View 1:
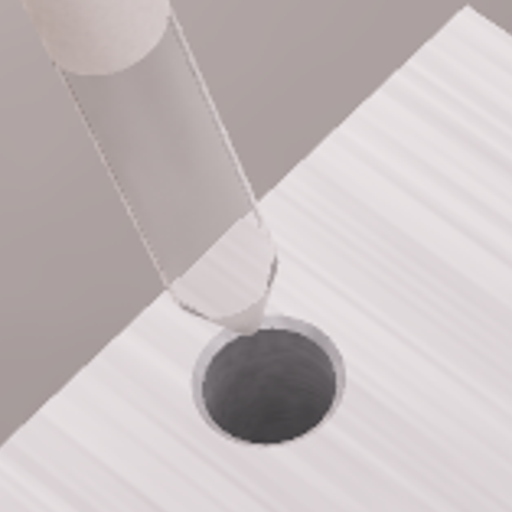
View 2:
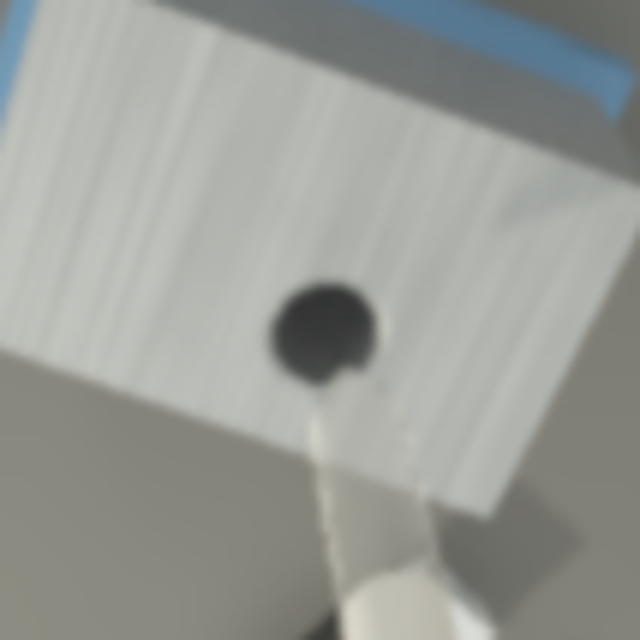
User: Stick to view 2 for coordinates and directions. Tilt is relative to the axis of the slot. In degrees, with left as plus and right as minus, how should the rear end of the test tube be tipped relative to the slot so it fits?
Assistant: +2°
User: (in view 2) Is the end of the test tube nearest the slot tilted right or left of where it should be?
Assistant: left
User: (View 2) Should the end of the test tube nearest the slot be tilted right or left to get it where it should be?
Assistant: right
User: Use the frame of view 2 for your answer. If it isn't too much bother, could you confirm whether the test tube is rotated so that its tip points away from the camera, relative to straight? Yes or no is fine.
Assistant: No
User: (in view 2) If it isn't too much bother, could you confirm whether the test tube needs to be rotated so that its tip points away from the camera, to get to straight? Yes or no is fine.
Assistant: Yes
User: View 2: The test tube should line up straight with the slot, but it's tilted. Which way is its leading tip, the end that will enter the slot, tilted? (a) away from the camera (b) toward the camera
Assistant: b
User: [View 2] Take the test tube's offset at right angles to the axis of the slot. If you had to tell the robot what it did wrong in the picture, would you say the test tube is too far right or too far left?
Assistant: I'd say it's too far right.
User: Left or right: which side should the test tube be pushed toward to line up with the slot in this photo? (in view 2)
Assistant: left
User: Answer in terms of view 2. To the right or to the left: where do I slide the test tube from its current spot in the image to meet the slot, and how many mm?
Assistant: To the left, 1.8 mm
